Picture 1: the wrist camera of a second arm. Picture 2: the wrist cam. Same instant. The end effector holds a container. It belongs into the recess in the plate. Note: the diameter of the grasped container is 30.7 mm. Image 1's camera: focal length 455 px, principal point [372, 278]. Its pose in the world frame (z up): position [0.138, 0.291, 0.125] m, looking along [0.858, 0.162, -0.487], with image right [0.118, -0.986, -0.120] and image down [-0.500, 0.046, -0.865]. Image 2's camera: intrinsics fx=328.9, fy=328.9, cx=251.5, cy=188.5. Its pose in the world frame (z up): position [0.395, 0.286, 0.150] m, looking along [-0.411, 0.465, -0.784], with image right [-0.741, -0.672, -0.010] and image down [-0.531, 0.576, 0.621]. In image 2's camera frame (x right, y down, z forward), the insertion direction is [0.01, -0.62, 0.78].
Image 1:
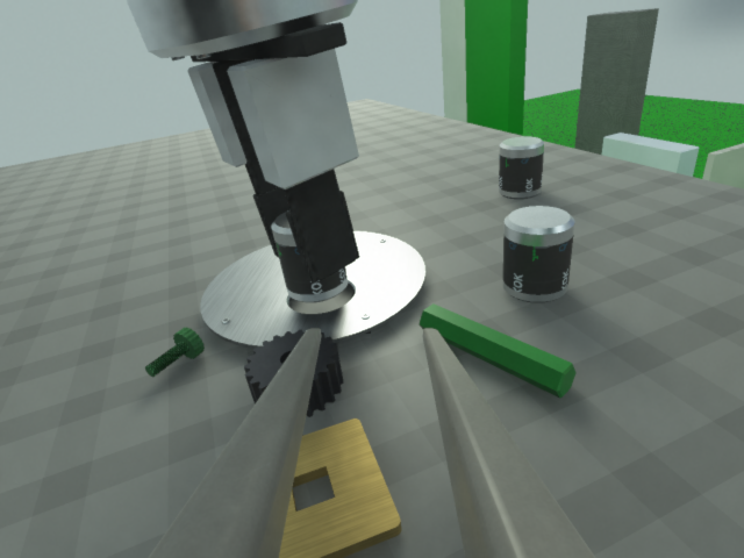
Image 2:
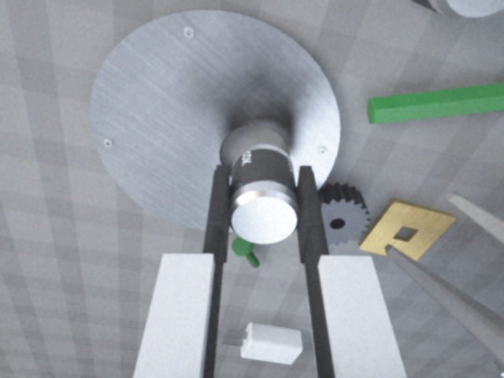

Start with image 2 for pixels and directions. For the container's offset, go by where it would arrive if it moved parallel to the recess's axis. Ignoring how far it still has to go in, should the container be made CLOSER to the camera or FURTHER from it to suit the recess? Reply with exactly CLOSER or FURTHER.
CLOSER
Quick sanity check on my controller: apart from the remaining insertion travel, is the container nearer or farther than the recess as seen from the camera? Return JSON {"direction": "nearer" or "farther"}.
{"direction": "farther"}
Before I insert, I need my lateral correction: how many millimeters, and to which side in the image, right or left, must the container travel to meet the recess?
4.2 mm, left
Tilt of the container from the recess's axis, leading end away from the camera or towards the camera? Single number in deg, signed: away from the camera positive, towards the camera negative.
0
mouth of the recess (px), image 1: [321, 294]
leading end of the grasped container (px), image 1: [318, 288]
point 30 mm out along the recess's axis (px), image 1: [310, 241]
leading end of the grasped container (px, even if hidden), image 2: [262, 168]
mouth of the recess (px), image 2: [254, 156]
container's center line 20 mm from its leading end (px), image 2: [263, 193]
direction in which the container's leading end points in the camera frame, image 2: [0.01, -0.62, 0.78]
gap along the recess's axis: 6.4 mm
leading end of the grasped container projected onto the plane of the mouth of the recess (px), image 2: [262, 161]
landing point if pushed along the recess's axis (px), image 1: [320, 299]
